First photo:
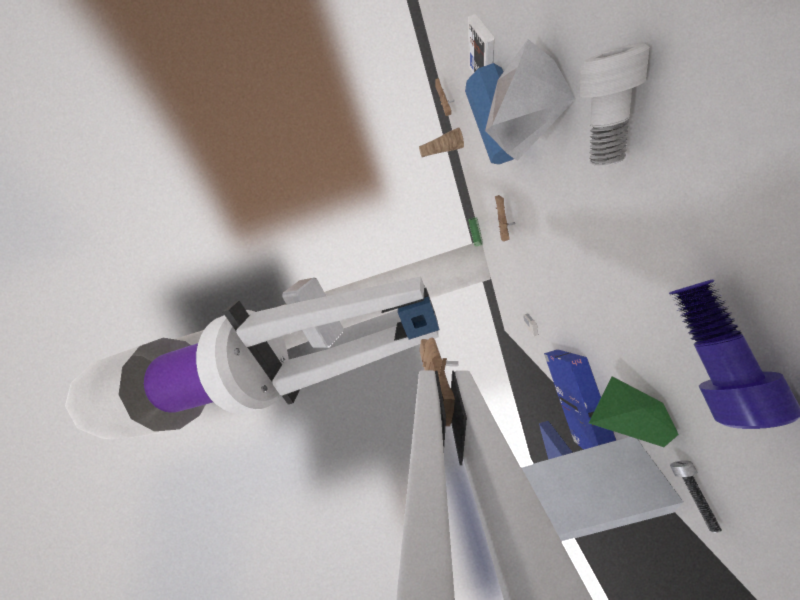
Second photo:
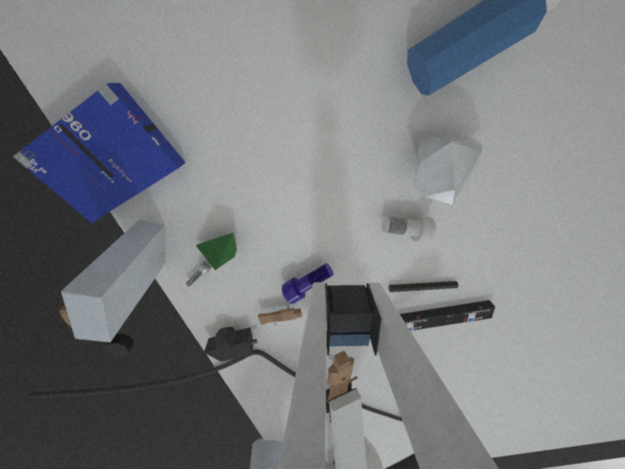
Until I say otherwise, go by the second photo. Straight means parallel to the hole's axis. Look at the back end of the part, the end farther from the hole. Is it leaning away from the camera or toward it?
Away
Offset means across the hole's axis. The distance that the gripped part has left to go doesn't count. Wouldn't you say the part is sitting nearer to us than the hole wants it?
No
